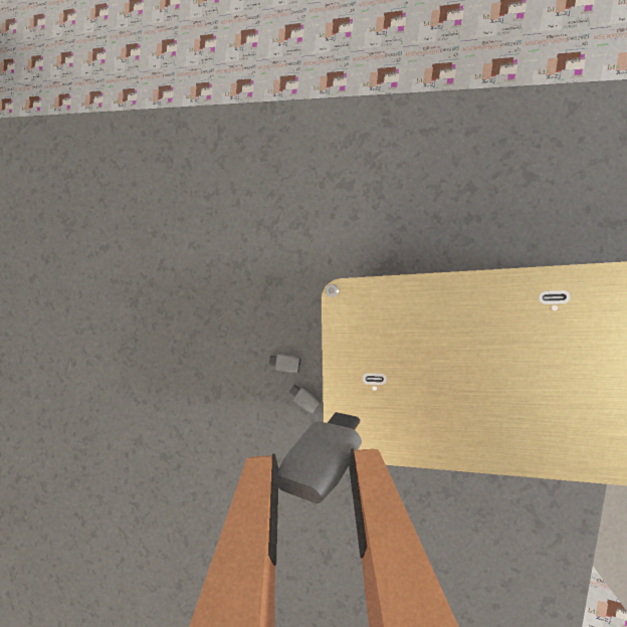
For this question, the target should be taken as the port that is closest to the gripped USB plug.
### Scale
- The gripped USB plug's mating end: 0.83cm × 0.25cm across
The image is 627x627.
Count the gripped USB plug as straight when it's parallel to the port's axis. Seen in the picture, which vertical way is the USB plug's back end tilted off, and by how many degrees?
Down, 23°

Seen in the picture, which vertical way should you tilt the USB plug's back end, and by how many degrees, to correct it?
Up, 23°

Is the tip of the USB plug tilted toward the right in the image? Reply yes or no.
yes

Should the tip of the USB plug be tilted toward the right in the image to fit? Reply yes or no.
no

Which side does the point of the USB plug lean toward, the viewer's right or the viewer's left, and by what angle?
The viewer's right, 15°

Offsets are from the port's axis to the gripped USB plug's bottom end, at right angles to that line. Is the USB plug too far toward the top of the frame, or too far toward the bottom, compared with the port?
Too far toward the bottom

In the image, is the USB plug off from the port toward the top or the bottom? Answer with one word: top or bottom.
bottom

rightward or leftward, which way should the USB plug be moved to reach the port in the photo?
rightward

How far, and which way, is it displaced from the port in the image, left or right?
1 mm left
